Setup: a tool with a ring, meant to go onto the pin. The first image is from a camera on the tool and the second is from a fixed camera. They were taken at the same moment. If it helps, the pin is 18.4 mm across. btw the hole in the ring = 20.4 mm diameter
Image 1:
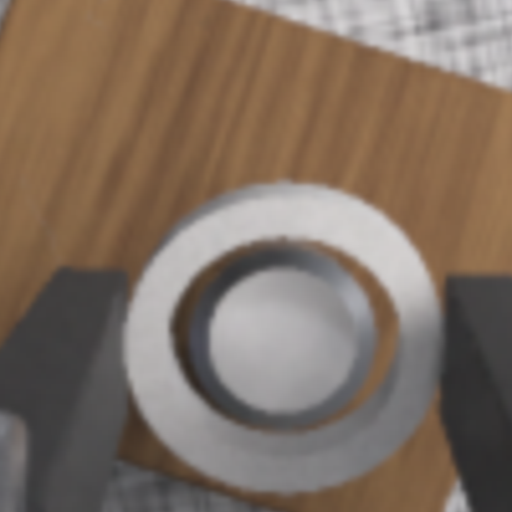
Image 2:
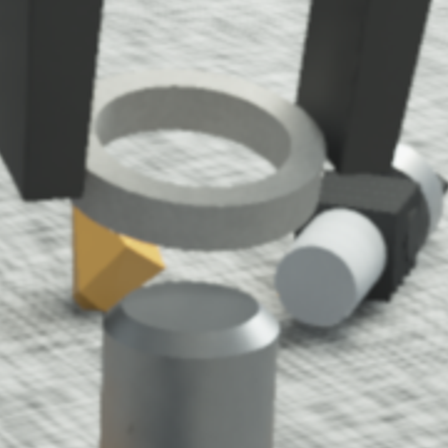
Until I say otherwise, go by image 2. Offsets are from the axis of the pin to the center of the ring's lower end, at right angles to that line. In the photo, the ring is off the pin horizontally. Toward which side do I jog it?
The right side
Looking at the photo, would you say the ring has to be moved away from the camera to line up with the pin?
No
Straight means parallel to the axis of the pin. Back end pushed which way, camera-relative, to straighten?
Away from the camera.
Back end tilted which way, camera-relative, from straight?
Toward the camera.
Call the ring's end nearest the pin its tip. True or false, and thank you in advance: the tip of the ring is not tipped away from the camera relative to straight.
False
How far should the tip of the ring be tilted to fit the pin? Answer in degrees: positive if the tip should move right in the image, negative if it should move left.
+5°
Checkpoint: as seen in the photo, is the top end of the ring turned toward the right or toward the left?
right
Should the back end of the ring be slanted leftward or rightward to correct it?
It should be slanted leftward.
